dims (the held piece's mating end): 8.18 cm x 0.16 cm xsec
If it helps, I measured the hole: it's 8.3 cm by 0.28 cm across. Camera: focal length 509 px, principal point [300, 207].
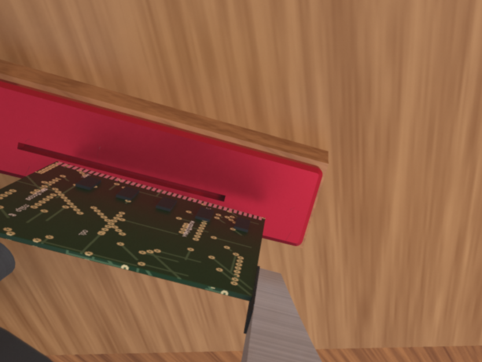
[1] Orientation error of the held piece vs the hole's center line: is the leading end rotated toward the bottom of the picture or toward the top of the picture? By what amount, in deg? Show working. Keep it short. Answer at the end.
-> Leading end at [162, 191]
50 mm back along its center line: [120, 239]
If it were straight, that would be at [132, 231]
The difference has a component of 7.0 px toward the bottom of the picture
At about 3.26 px/mm, that's 7.0 / 3.26 = 2.1 mm
Its rear end leans asin(2.1 / 50) = 2° that way, so its leading end points toward the top of the picture
Final answer: Up, 2°

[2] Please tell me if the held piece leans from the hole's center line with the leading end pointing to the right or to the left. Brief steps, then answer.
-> Leading end at [162, 191]
50 mm back along its center line: [120, 239]
If it were straight, that would be at [132, 231]
The difference has a component of 12.8 px to the left
At about 3.49 px/mm, that's 12.8 / 3.49 = 3.7 mm
Its rear end leans asin(3.7 / 50) = 4° that way, so its leading end points to the right
Final answer: Right

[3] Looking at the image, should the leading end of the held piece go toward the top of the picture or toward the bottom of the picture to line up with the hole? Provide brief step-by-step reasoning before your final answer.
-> Leading end at [162, 191], hole at [124, 172]
Gap along the axis ≈ 12.1 mm
Pushed straight in, it lands at [168, 184]
Its miss has a component of 12.8 px toward the bottom of the picture
Scale that way ≈ 2.41 px/mm
Offset = 12.8 / 2.41 = 5.3 mm
Final answer: Up

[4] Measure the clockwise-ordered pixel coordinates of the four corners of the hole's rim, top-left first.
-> [20, 142], [223, 195], [222, 201], [19, 149]

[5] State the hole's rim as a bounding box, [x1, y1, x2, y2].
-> [19, 142, 223, 201]

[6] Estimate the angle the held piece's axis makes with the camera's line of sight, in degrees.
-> 21°

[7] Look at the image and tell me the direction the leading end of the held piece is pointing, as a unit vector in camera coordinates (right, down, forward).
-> [-0.01, -0.31, 0.95]

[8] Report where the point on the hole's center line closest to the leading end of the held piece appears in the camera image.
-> [116, 179]
